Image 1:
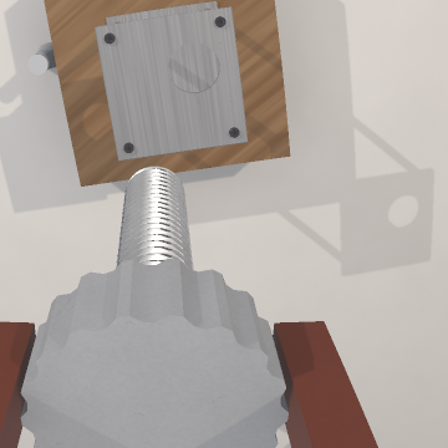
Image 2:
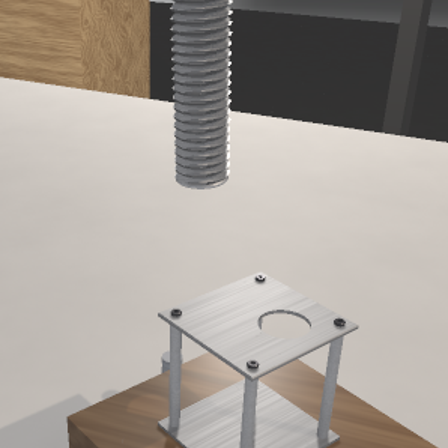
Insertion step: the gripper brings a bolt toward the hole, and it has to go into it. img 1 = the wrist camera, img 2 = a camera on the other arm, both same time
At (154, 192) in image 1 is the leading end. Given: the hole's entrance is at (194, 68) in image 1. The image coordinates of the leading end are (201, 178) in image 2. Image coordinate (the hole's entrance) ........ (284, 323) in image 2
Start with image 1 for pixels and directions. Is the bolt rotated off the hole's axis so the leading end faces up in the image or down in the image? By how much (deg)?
2° up
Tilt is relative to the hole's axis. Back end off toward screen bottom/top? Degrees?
Toward screen bottom, 2°
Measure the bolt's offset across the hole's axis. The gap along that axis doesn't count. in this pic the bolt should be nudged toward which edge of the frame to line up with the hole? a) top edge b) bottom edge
a
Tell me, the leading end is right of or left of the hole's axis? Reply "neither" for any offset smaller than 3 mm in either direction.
Left
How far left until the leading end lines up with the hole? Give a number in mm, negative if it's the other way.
-16.4
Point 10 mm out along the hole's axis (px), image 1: (195, 71)
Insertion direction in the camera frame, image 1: [0.00, -0.37, 0.93]
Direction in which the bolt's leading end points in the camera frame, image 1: [0.00, -0.41, 0.91]
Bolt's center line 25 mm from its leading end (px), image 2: (201, 110)
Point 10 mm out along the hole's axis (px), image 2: (286, 302)
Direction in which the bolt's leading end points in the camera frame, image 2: [0.05, 0.83, 0.55]
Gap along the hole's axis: 62.9 mm
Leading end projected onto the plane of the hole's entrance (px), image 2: (196, 324)
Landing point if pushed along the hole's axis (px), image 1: (154, 140)
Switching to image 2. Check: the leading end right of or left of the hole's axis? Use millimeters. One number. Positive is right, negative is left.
-35.0
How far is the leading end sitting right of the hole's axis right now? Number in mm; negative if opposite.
-35.0
